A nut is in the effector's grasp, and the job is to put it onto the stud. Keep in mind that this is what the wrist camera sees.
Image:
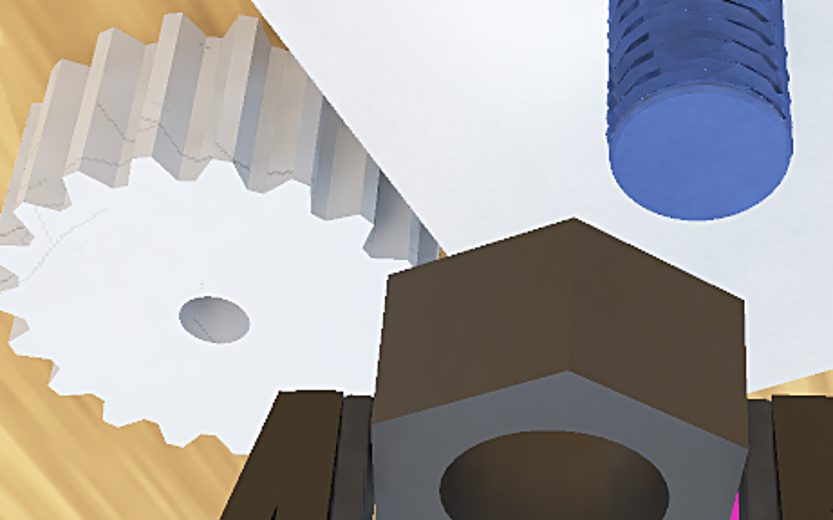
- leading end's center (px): [560, 347]
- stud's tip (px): [700, 159]
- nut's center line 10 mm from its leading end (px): [554, 494]
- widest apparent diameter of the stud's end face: 182 px
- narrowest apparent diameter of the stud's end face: 135 px
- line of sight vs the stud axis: 43 degrees
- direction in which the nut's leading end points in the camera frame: [0.02, -0.85, 0.53]
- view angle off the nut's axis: 52 degrees
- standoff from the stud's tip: 17.7 mm
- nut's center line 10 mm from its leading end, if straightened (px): [556, 489]
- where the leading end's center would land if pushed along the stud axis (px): [566, 131]
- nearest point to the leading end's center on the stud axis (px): [707, 374]

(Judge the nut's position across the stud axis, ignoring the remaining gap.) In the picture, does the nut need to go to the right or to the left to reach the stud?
It needs to go to the right.

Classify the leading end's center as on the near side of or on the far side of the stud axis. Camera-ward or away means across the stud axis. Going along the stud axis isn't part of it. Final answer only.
near side

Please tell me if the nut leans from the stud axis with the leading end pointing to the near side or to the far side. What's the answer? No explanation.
near side

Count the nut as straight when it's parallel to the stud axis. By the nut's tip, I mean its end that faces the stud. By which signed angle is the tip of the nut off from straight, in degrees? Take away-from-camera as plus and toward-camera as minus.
-2°
